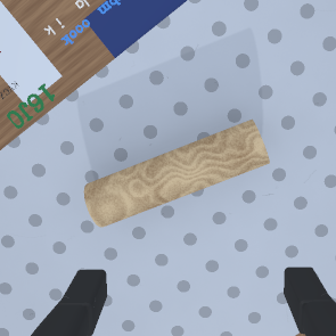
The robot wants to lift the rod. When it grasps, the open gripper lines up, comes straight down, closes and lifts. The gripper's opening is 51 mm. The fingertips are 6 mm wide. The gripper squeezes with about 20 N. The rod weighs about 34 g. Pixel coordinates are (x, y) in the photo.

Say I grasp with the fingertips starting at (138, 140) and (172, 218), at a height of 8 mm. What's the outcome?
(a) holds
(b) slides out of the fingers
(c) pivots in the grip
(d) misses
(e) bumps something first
a
